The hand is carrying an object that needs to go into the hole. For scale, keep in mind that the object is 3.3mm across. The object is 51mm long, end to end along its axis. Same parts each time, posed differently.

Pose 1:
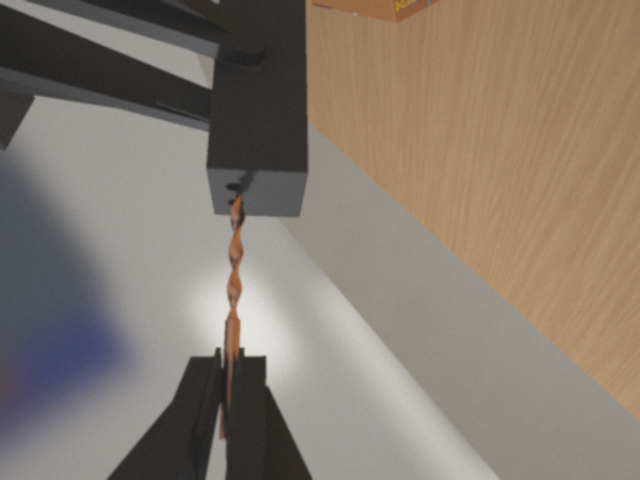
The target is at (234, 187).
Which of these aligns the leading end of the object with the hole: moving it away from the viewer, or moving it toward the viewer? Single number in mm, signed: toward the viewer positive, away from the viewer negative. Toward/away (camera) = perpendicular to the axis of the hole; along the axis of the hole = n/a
3

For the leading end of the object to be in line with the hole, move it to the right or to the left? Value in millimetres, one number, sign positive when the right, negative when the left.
-1

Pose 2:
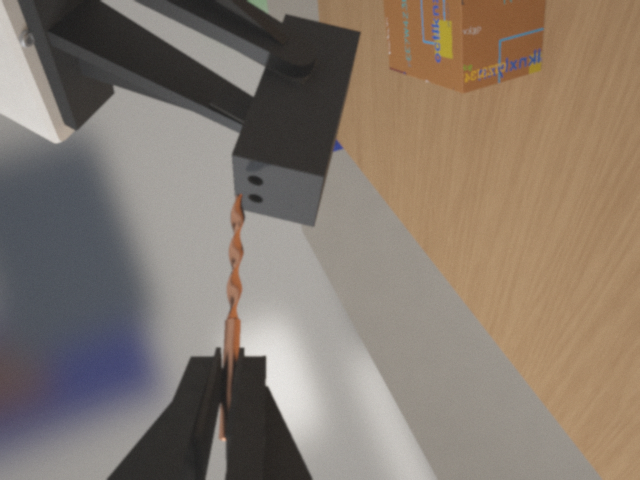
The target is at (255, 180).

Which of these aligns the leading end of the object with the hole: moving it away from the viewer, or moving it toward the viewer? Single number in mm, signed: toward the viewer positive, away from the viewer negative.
-1

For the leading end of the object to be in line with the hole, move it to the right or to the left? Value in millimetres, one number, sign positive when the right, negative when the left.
2

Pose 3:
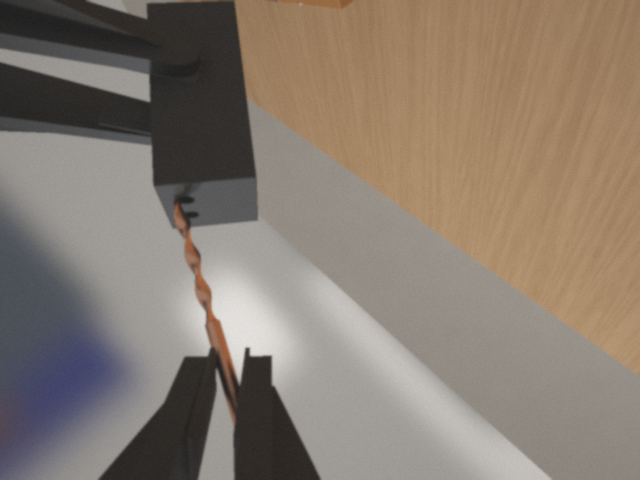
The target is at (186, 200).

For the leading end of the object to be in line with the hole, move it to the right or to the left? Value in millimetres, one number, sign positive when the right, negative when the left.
2

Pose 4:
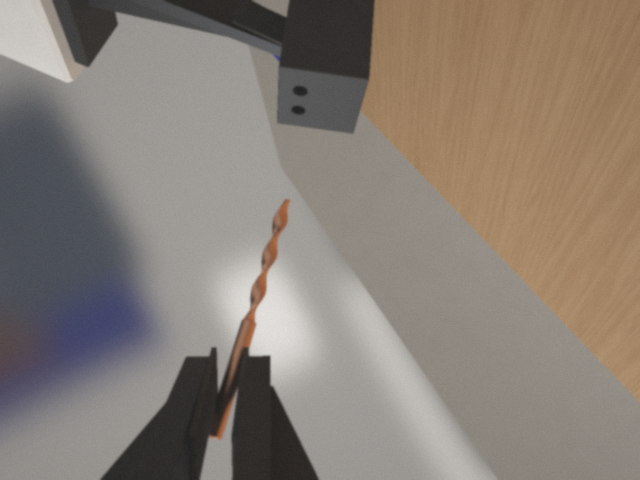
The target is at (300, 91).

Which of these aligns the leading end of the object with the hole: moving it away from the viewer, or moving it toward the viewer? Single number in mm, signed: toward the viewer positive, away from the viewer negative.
1

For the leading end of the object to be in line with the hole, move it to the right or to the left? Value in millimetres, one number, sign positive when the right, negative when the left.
0

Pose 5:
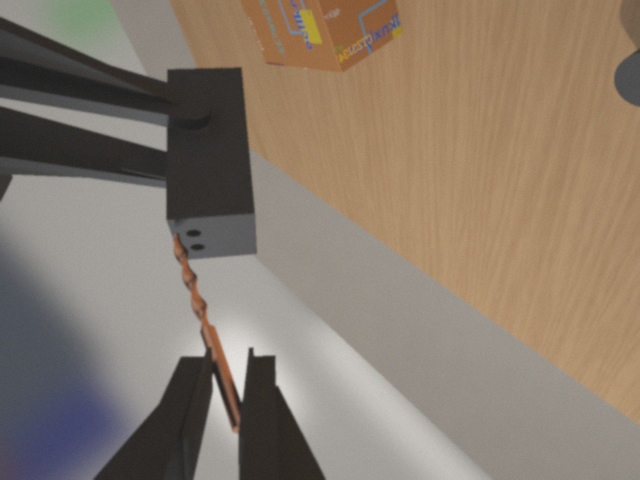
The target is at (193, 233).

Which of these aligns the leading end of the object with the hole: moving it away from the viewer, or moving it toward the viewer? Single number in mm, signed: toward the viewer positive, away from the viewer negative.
-3

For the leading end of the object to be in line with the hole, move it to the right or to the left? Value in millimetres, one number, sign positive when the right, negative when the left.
4

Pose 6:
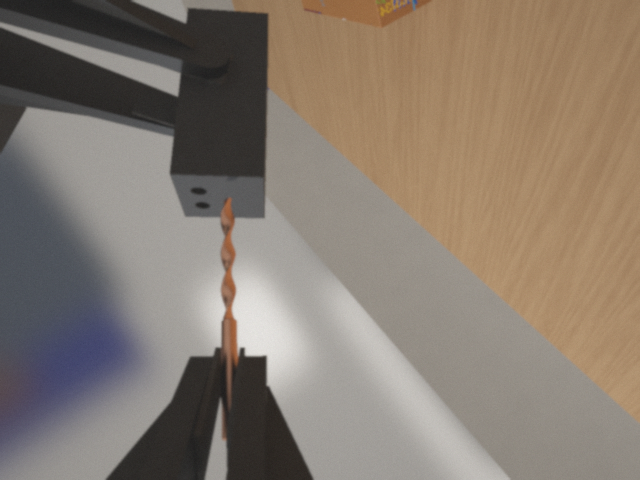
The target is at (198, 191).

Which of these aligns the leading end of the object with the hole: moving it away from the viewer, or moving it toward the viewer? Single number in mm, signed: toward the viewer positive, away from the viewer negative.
-5

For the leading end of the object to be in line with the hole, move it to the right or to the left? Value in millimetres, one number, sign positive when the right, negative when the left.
-7

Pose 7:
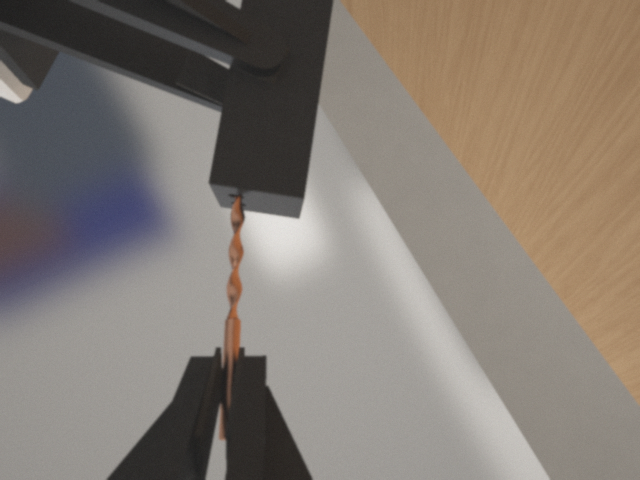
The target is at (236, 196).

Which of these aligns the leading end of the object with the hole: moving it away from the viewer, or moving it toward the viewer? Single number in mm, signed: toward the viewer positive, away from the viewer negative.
-4

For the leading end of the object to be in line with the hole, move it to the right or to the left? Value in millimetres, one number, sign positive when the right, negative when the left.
-1

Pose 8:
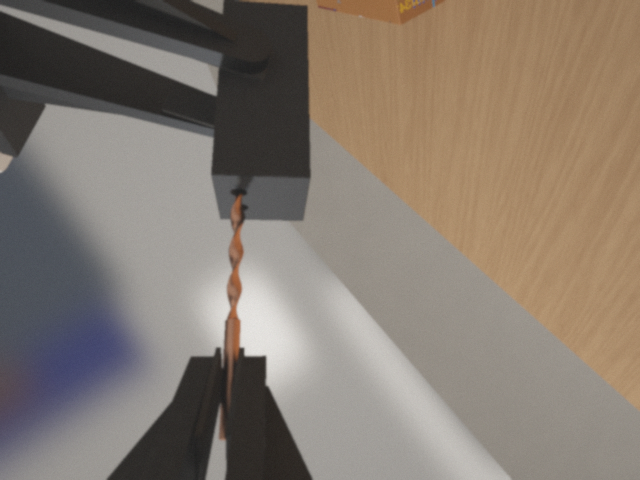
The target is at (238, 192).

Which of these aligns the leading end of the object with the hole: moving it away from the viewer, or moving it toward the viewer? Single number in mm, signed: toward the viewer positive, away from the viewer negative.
0

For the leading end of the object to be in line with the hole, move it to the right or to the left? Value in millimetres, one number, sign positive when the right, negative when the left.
0
